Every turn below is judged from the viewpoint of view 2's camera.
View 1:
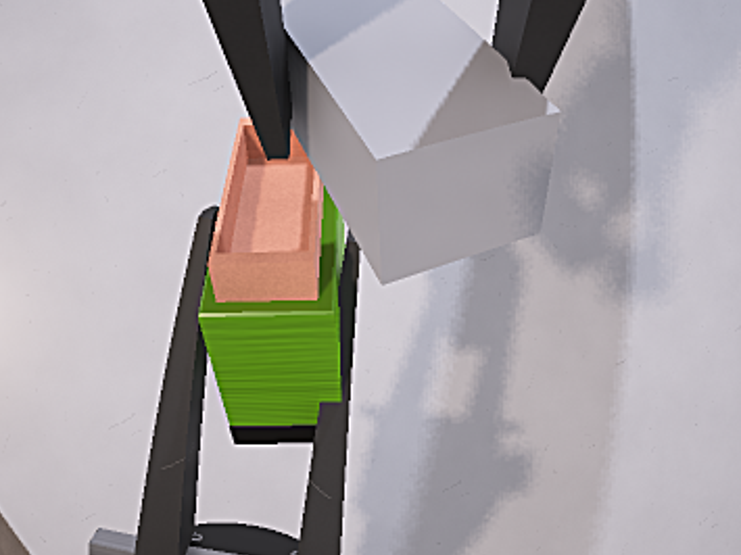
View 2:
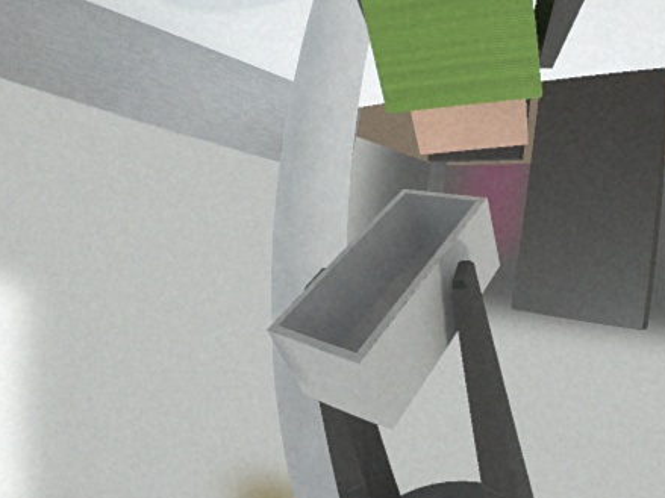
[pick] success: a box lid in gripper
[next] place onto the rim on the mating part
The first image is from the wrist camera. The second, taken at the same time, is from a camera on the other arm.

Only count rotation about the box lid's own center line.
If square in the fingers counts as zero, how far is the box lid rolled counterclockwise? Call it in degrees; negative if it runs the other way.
-22
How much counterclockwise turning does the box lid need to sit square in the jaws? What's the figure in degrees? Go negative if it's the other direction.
22
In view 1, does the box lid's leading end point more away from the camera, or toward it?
away
